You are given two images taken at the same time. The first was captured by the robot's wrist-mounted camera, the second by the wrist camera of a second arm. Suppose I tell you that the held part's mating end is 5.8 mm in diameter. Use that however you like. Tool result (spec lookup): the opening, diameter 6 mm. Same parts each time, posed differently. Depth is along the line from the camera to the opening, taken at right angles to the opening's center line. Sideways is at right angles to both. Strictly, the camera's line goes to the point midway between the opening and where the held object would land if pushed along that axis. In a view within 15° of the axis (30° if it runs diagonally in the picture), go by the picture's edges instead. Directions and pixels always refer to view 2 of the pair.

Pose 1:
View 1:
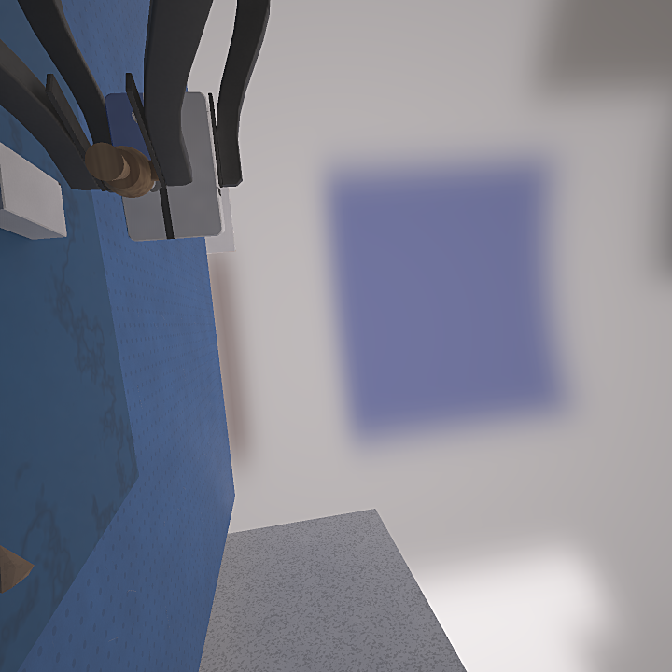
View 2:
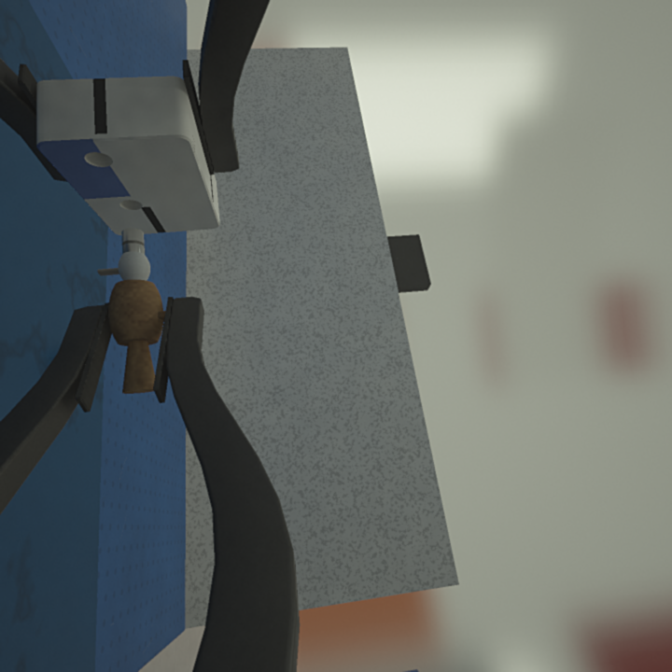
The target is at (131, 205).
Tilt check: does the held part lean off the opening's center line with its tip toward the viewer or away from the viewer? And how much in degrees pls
0 deg

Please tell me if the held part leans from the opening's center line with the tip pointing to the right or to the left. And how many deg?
0 deg
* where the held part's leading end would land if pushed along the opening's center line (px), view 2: (131, 205)

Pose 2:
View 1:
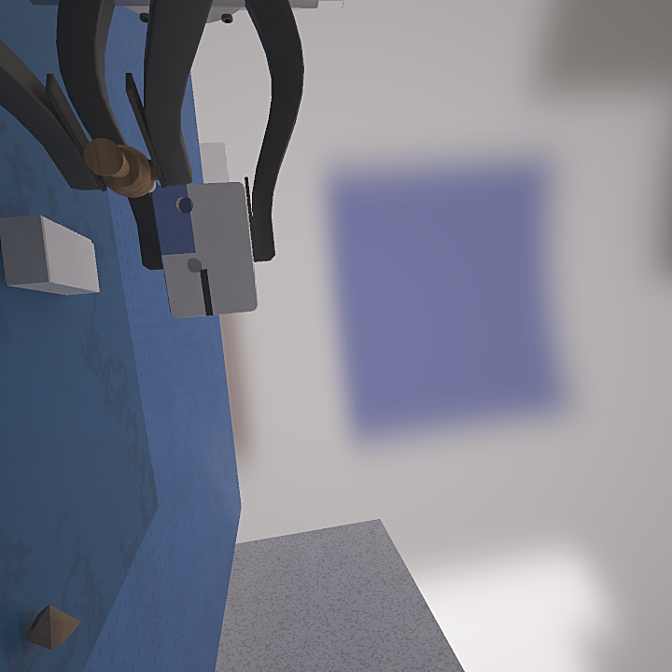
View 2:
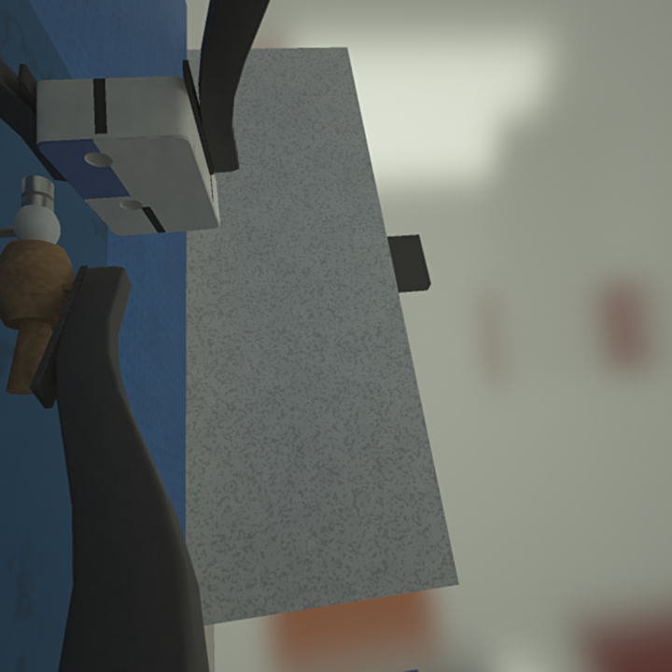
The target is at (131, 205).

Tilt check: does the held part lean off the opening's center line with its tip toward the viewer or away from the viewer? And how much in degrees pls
2 deg away

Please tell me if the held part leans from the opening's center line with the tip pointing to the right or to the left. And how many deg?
1 deg right
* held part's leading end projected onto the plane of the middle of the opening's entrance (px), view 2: (38, 143)

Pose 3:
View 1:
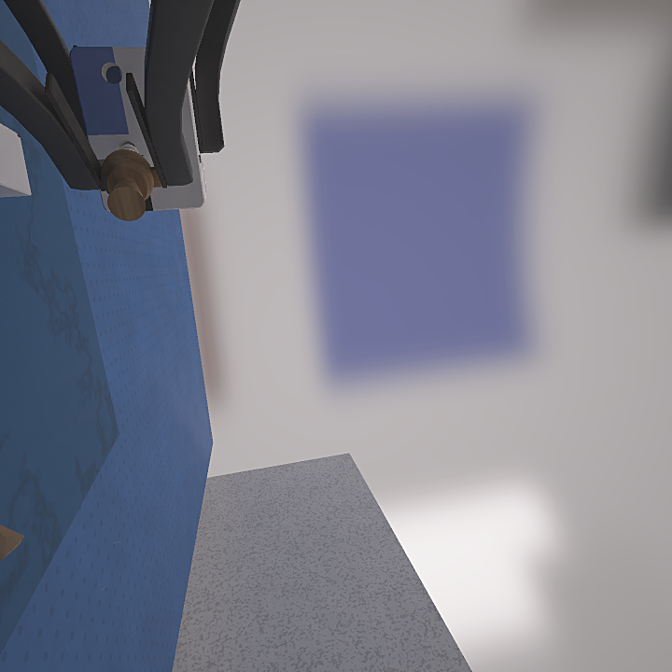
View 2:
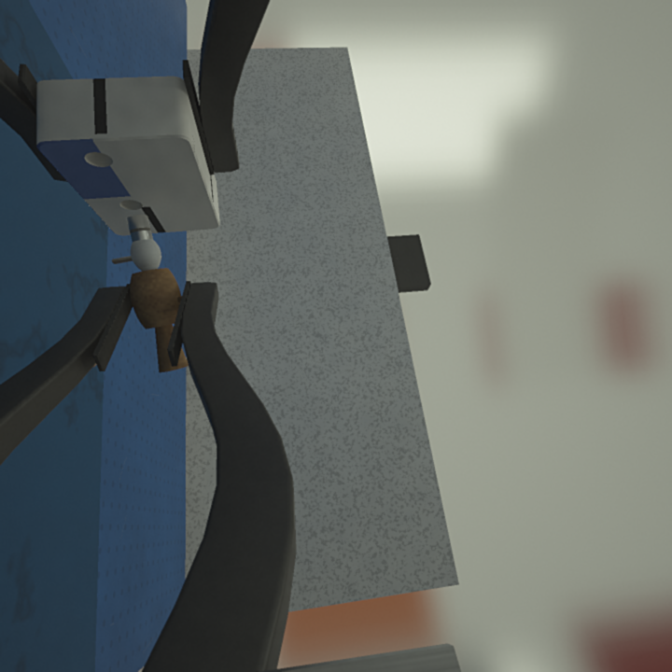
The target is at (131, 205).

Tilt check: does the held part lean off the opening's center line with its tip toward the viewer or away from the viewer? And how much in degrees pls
15 deg toward

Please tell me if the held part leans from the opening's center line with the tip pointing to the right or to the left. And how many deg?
10 deg left
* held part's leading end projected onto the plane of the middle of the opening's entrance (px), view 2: (136, 206)

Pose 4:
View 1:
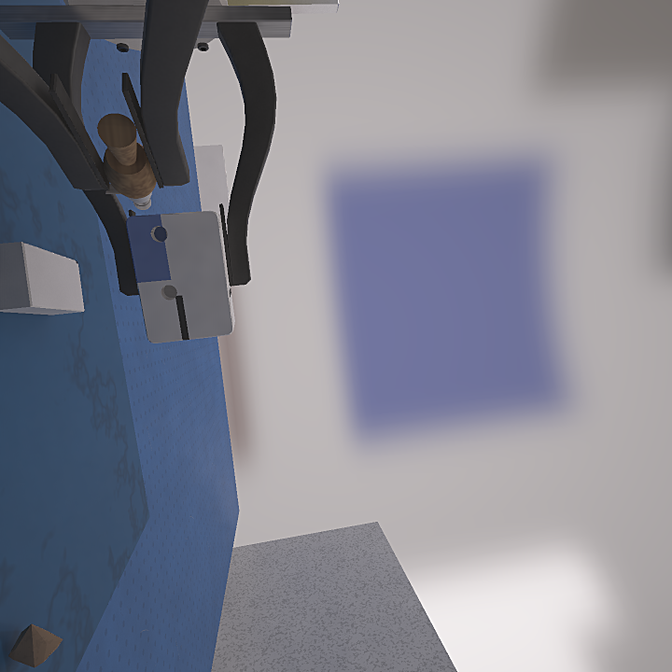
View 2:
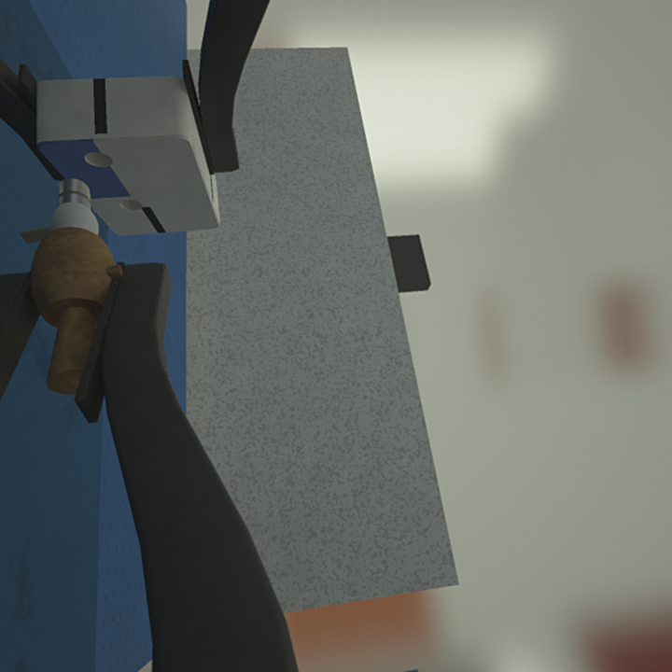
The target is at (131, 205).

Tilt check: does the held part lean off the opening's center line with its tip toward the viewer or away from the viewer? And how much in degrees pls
20 deg away

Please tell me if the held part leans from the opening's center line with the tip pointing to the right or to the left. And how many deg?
1 deg left
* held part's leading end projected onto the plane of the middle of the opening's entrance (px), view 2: (72, 130)
